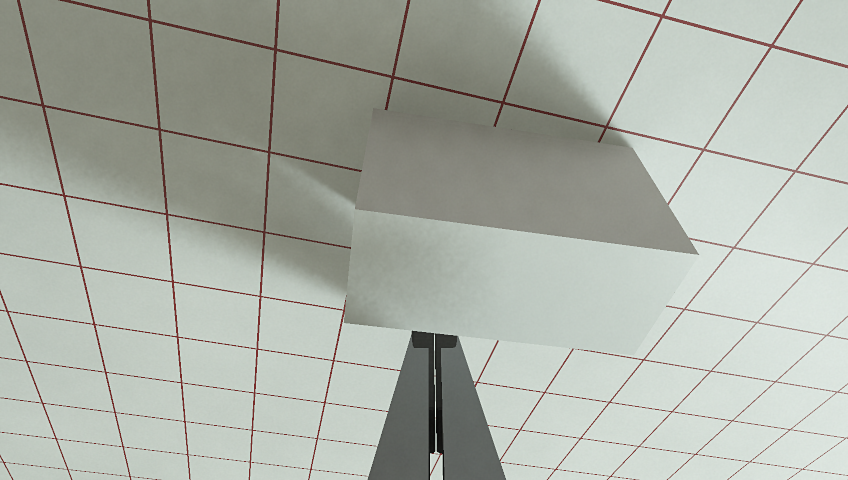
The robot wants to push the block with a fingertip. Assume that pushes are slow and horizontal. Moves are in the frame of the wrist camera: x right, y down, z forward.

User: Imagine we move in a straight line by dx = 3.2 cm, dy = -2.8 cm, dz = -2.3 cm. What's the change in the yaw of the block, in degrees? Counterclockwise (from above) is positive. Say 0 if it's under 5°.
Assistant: 32

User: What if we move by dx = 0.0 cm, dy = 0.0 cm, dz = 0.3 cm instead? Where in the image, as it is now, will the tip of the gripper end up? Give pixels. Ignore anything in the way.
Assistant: (435, 336)
